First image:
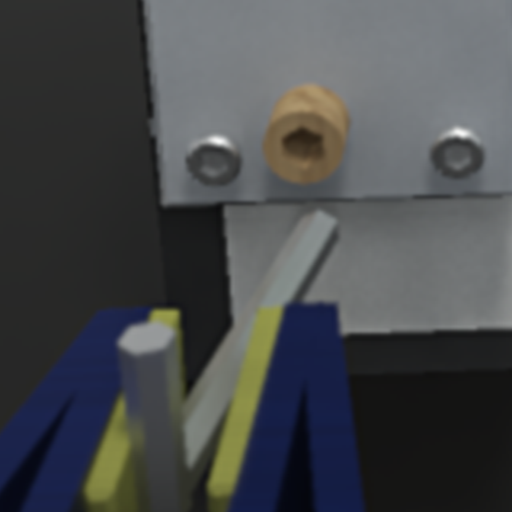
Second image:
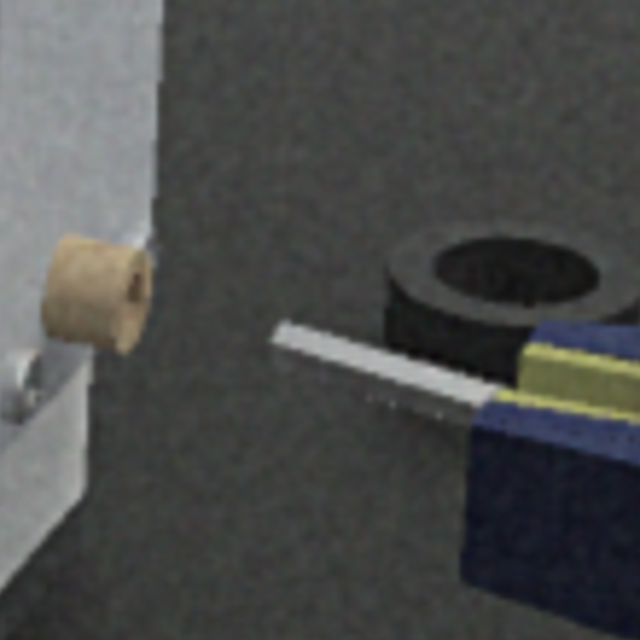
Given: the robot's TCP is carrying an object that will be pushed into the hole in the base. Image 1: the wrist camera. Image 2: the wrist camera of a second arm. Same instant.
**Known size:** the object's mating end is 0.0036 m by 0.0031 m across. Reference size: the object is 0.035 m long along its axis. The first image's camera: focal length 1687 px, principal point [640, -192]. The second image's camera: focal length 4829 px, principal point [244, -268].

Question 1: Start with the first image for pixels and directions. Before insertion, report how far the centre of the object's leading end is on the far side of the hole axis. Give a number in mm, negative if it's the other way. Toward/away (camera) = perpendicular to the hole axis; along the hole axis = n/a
2

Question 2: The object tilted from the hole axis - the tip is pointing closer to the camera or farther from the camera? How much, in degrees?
closer, 3.6°

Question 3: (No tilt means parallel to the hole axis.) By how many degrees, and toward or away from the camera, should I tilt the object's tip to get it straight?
3.6 degrees, away from the camera.

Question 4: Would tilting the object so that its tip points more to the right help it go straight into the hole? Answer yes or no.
no

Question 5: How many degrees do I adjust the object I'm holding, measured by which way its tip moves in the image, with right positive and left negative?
-10.8°
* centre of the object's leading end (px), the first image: [321, 227]
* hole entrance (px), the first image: [303, 147]
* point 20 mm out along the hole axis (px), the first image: [269, 269]
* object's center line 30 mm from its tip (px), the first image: [180, 459]
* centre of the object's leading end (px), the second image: [279, 344]
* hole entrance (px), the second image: [133, 301]
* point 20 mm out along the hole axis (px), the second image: [413, 355]
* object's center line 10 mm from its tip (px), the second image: [407, 384]
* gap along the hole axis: 10 mm
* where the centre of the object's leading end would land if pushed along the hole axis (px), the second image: [144, 318]
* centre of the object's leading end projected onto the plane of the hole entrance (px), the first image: [334, 170]

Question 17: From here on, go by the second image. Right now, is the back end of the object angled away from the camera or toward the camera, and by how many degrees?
Toward the camera, 10.1 degrees

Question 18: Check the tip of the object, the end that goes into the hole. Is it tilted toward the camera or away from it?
Away from it

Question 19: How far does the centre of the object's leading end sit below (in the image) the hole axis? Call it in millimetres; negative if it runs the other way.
1
